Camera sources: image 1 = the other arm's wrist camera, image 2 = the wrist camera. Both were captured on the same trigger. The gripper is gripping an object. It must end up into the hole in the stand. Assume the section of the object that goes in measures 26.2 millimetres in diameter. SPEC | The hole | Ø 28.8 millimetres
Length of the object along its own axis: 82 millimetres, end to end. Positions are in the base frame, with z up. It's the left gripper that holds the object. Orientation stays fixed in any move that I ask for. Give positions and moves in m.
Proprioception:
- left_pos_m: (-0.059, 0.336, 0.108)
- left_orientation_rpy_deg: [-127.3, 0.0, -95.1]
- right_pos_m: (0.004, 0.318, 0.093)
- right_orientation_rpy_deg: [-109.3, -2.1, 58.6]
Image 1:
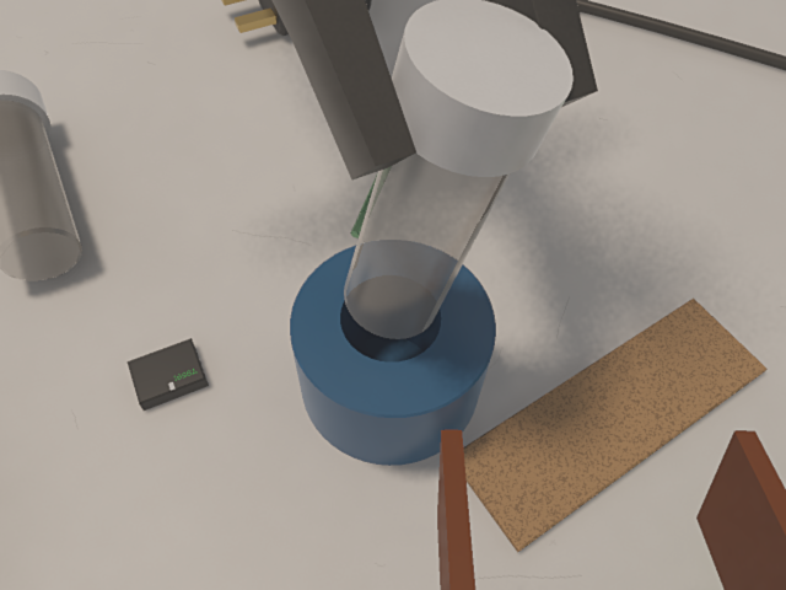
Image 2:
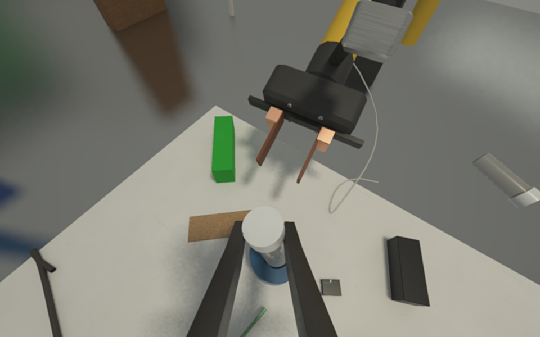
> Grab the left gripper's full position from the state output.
(-0.059, 0.336, 0.108)
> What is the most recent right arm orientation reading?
[-109.3, -2.1, 58.6]
